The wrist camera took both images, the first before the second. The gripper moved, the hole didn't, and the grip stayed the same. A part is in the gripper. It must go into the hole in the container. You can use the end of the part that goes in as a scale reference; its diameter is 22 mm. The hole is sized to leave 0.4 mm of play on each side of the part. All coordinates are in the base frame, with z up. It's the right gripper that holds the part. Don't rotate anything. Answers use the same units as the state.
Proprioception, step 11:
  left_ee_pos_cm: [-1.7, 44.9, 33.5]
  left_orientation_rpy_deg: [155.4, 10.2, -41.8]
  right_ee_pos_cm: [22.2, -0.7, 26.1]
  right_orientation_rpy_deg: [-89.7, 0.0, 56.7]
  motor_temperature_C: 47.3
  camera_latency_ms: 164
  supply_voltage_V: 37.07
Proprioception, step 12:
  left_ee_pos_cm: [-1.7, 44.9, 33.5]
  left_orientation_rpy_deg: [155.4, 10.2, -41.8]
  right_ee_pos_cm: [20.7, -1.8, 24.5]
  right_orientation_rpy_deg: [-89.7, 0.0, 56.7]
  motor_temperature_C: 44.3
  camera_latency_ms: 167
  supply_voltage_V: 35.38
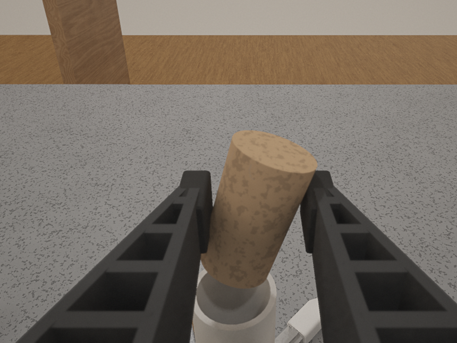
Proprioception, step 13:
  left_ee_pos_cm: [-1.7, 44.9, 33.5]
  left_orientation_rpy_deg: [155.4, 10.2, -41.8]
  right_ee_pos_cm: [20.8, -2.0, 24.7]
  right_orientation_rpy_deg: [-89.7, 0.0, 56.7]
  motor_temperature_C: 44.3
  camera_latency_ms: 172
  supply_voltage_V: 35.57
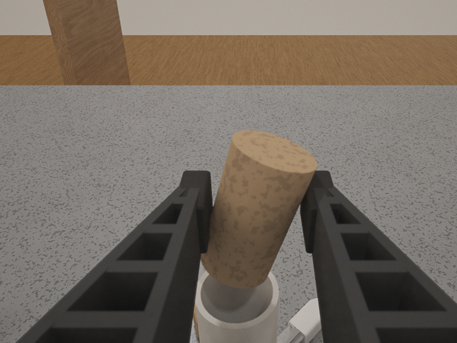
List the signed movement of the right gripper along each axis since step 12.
[0.1, -0.2, 0.2]
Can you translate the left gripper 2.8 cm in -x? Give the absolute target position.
[-4.5, 44.9, 33.5]
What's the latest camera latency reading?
172 ms
